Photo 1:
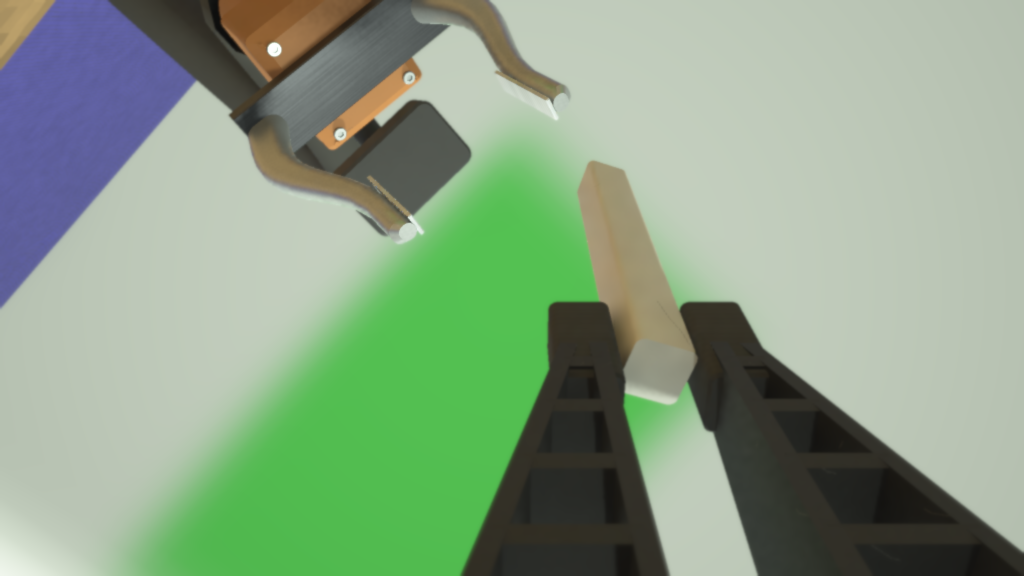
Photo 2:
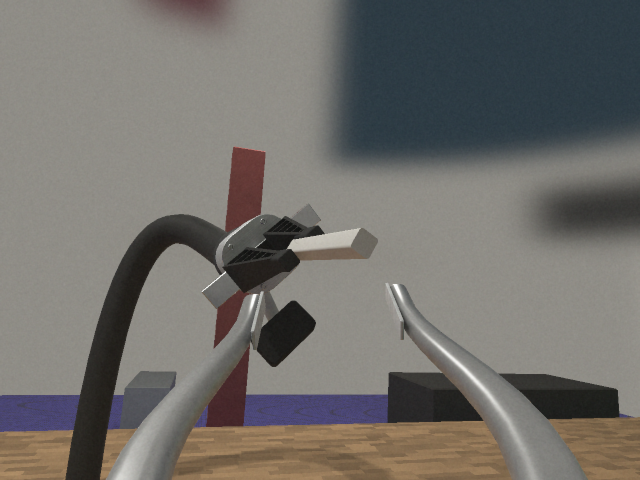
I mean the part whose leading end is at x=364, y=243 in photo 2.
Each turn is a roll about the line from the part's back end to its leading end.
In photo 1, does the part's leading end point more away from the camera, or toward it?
Away
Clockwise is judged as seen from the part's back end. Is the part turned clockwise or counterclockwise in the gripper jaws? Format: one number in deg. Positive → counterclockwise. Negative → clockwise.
-18
